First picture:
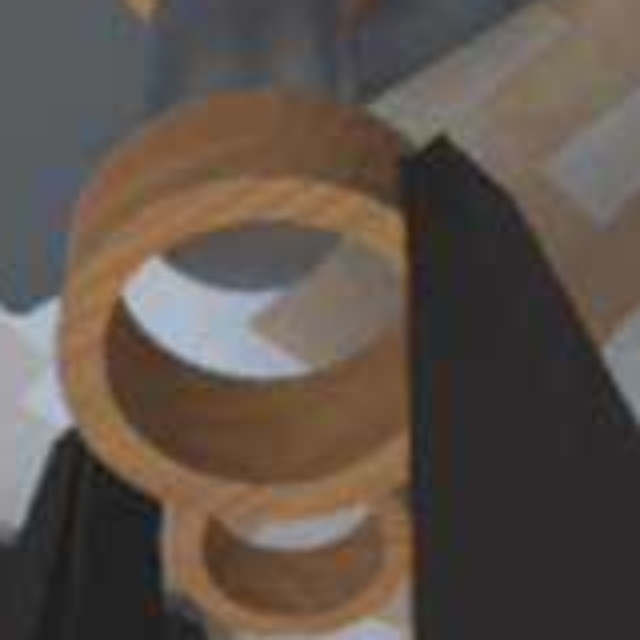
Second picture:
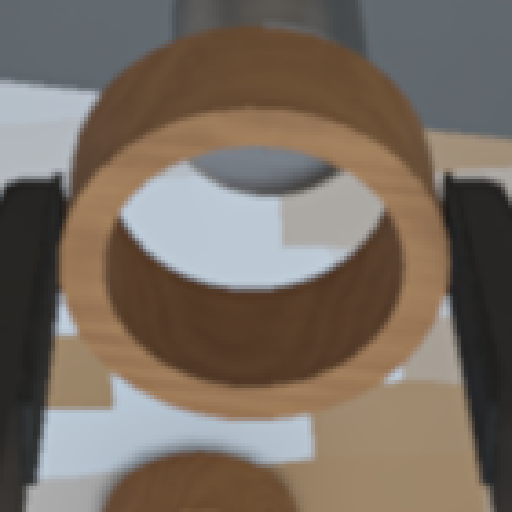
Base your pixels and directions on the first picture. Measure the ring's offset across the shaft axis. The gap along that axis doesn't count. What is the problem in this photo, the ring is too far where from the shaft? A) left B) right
B

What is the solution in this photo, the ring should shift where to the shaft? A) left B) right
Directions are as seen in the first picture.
A

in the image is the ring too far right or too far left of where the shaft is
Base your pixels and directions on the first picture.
too far right

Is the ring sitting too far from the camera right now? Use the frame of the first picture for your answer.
No

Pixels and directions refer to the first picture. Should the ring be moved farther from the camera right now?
Yes
